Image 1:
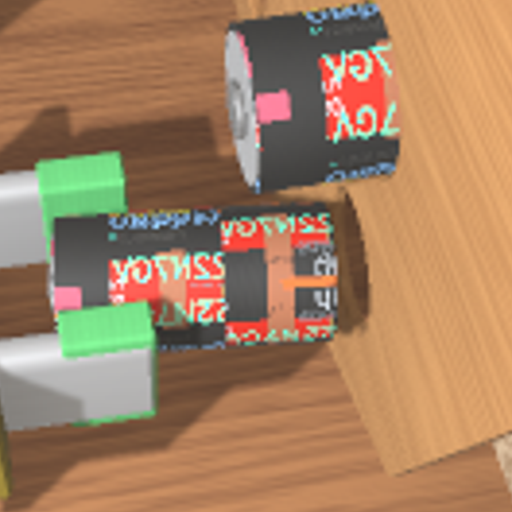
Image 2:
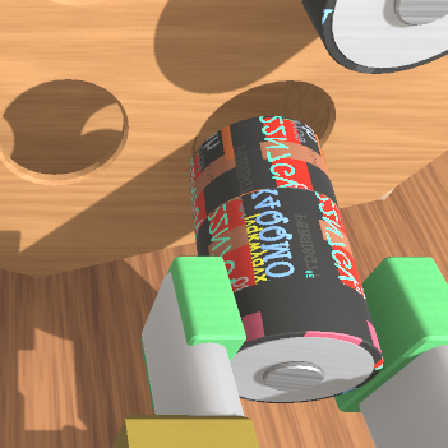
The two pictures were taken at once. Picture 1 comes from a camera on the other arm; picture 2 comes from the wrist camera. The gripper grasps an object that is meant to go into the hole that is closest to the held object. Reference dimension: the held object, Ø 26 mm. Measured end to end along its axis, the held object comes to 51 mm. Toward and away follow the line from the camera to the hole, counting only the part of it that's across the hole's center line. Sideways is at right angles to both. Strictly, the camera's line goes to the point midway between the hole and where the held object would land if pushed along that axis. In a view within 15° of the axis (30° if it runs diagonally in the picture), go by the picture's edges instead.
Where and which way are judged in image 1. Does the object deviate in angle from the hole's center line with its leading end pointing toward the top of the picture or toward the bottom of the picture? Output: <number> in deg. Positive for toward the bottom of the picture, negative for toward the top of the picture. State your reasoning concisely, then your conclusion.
Leading end at (327, 271)
50 mm back along its center line: (58, 287)
If it were straight, that would be at (59, 313)
The difference has a component of 26.1 px toward the top of the picture
At about 5.45 px/mm, that's 26.1 / 5.45 = 4.8 mm
Its tail end leans asin(4.8 / 50) = 6° that way, so its leading end points toward the bottom of the picture
=> +6
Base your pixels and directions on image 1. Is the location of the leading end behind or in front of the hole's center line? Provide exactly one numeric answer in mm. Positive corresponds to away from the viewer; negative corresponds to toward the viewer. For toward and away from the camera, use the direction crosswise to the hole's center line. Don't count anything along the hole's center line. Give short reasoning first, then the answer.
Image 1: leading end at (327, 271), hole at (348, 259)
Image 2: leading end at (252, 164), hole at (261, 138)
Let g be the gap along the axis, d the offset away from image 1's camera, and s the offset downward in image 1
s ≈ 1.6 mm
In image 1 it looks 4.1 mm out along the axis: 0.98 g + 0.22 d = 4.1
In image 2 it looks -3.3 mm across the axis (right is positive): -0.94 d + 0.34 s = -3.3
Solving: g = 3.3 mm, d = 4.1 mm
=> +4.1
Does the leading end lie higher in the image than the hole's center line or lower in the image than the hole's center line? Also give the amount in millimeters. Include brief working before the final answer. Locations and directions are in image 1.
Leading end at (327, 271), hole at (348, 259)
Gap along the axis ≈ 3.2 mm
Pushed straight in, it lands at (344, 268)
Its miss has a component of 8.6 px toward the bottom of the picture
Scale that way ≈ 5.45 px/mm
Offset = 8.6 / 5.45 = 1.6 mm
=> 1.6 mm lower
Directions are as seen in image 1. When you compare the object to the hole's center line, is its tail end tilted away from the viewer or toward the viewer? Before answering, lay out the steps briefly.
If it were straight, the object would be seen about 78° from end-on
It's seen about 82° from end-on
Its tail end leans 82 - 78 = 4° away from the viewer, so its leading end points toward the viewer
=> Away
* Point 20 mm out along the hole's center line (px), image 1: (240, 276)
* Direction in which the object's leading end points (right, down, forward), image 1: [1.00, -0.06, 0.01]
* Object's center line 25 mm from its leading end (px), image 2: (269, 255)
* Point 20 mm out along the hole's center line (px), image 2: (288, 209)
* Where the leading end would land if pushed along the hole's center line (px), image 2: (248, 153)
